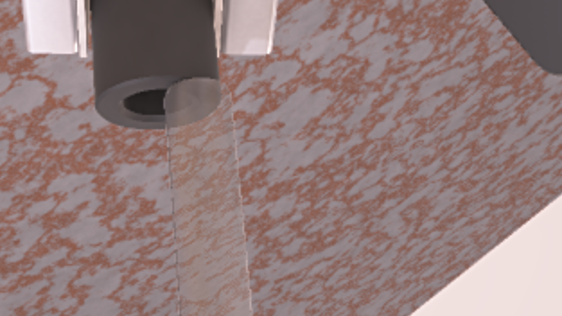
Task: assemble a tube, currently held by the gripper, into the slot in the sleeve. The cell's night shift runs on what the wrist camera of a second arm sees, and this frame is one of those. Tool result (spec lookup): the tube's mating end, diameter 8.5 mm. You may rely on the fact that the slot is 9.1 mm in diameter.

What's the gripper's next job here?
Move the tube 5.1 mm to the left and 4.2 mm away from the viewer. Then push it straight in.
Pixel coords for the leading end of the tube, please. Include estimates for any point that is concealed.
(197, 90)
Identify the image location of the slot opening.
(158, 106)
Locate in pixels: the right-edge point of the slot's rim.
(193, 103)
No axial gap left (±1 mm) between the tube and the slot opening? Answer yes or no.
Yes
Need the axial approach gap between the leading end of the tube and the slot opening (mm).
0.2 mm
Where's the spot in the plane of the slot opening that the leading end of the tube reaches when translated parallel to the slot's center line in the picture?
(197, 89)
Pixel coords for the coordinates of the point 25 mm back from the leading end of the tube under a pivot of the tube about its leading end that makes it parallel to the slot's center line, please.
(214, 285)
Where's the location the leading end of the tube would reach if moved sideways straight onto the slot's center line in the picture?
(158, 107)
